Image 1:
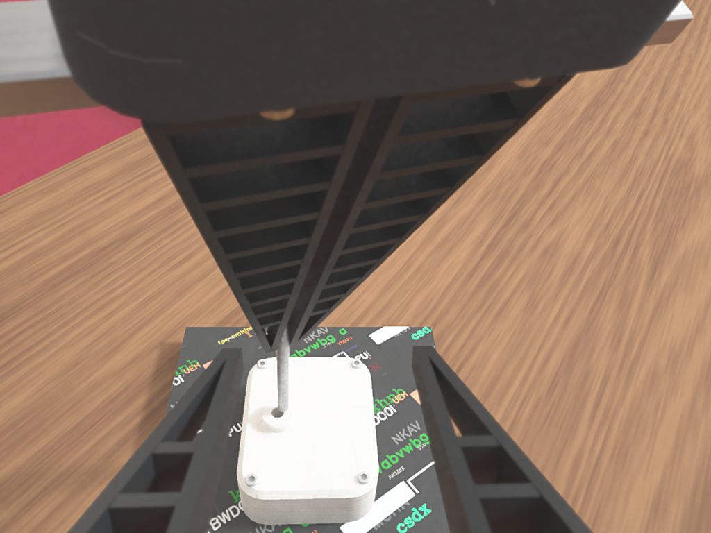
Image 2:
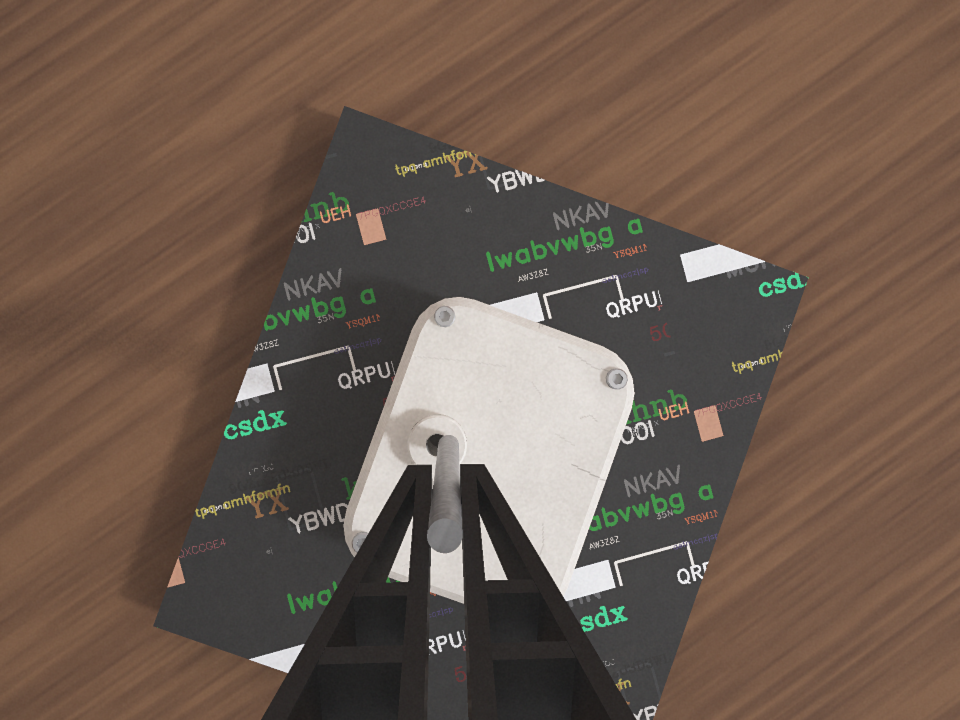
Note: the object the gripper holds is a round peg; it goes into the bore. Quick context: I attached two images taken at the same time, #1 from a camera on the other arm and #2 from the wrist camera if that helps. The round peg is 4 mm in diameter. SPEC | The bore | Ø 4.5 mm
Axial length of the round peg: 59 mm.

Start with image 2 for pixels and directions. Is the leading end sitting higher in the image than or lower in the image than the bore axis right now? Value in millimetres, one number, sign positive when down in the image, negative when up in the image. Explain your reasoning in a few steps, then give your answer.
Leading end at [448, 445], bore at [437, 445]
Gap along the axis ≈ 2.0 mm
Pushed straight in, it lands at [448, 443]
Its miss has a component of 1.4 px up in the image
Scale that way ≈ 5.08 px/mm
Offset = 1.4 / 5.08 = 0.3 mm
Final answer: -0.3
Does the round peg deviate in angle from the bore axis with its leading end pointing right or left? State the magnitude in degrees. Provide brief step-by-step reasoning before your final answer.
Leading end at [448, 445]
50 mm back along its center line: [445, 515]
If it were straight, that would be at [444, 487]
The difference has a component of 1.2 px right
At about 7.95 px/mm, that's 1.2 / 7.95 = 0.2 mm
Its rear end leans asin(0.2 / 50) = 0° that way
Final answer: 0 deg
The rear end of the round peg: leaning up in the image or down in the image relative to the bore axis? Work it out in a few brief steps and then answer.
Leading end at [448, 445]
50 mm back along its center line: [445, 515]
If it were straight, that would be at [444, 487]
The difference has a component of 27.6 px down in the image
At about 7.95 px/mm, that's 27.6 / 7.95 = 3.5 mm
Its rear end leans asin(3.5 / 50) = 4° that way, so its leading end points up in the image
Final answer: down
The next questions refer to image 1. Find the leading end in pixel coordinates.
[283, 406]
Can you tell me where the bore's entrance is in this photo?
[277, 412]
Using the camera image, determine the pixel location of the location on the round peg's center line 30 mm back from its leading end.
[282, 357]
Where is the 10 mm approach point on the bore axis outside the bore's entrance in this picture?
[276, 395]
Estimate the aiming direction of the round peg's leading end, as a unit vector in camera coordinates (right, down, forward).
[-0.08, 0.71, 0.70]
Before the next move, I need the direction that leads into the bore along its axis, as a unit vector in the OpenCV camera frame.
[-0.05, 0.75, 0.66]
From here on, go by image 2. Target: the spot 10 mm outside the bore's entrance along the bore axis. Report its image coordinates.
[435, 451]
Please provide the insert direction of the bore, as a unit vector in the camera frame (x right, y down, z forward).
[-0.03, 0.01, 1.00]
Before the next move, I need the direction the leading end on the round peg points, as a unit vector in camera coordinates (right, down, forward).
[-0.04, -0.06, 1.00]
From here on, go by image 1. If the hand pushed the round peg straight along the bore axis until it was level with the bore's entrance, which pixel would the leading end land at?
[283, 410]
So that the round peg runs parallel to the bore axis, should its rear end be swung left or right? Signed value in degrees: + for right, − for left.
-1
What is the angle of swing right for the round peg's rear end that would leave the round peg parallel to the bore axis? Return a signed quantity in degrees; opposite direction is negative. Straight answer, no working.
-1
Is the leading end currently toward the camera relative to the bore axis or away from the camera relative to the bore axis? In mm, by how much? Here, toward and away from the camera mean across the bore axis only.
away, 0.8 mm
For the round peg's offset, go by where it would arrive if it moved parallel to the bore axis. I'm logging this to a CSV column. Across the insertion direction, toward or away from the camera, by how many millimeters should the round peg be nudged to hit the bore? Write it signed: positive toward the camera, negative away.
0.8
